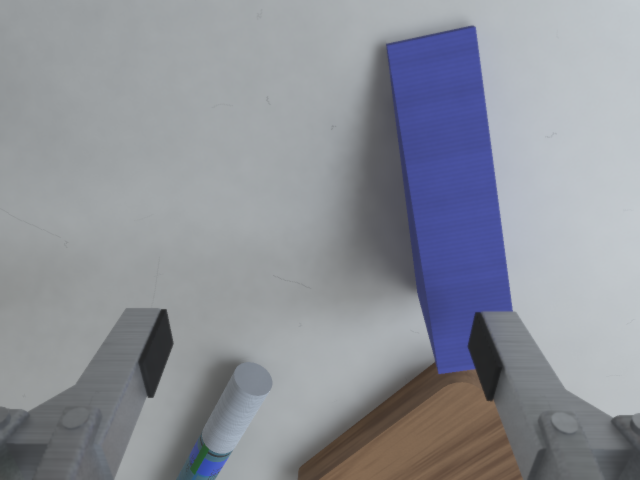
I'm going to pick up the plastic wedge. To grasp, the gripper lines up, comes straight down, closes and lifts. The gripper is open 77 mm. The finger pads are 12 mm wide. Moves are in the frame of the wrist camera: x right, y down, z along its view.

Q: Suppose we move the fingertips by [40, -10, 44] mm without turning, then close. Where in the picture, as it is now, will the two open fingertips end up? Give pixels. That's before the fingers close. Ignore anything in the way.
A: [324, 273] and [546, 275]

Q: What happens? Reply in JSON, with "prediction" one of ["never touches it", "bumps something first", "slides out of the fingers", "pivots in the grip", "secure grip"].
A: {"prediction": "secure grip"}

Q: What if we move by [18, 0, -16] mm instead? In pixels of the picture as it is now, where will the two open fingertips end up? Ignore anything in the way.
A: [227, 338] and [571, 341]

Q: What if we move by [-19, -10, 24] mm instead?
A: [131, 279] and [383, 281]
